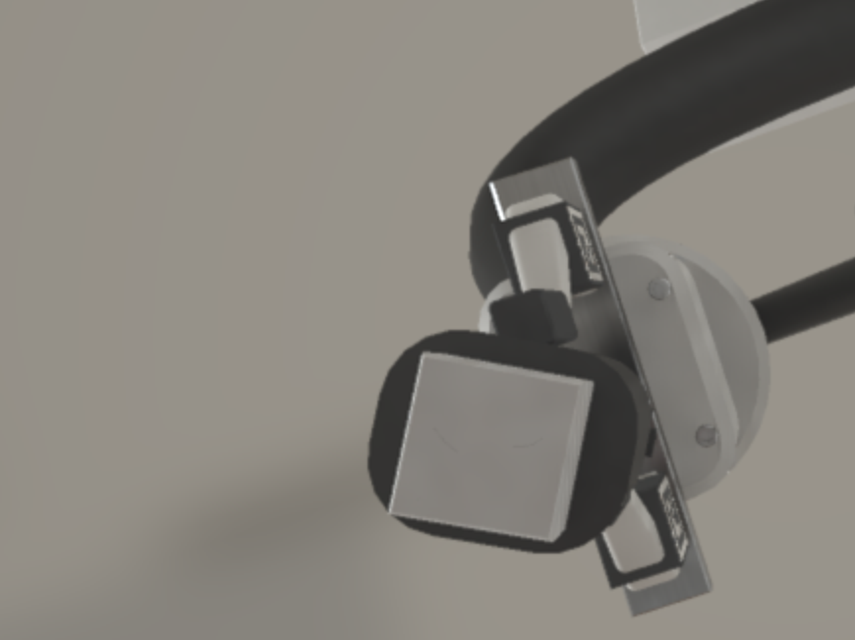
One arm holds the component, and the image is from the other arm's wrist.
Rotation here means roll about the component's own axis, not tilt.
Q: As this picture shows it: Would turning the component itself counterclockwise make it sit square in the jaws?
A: Yes

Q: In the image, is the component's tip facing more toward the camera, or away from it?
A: Toward
